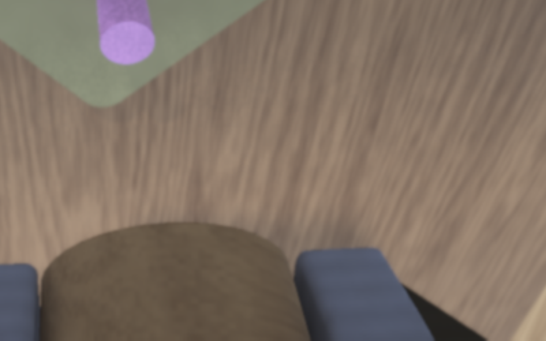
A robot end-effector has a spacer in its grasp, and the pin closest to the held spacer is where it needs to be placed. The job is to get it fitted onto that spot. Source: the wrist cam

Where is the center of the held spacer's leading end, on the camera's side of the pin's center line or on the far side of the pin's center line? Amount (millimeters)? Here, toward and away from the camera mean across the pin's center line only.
Far side, 7.6 mm
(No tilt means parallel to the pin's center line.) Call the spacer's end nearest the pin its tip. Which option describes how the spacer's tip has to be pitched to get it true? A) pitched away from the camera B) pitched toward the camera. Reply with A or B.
A
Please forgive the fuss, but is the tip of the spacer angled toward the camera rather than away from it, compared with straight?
Yes
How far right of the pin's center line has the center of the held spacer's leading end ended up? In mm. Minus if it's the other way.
0.3
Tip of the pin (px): (127, 43)
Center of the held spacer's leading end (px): (163, 278)
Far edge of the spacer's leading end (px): (170, 322)
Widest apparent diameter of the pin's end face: 54 px
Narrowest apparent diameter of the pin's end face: 42 px
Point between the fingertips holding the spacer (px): (166, 293)
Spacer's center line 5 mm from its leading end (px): (169, 327)
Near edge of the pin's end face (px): (124, 22)
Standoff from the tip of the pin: 34.3 mm
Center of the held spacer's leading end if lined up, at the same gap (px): (156, 241)
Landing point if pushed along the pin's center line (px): (133, 76)
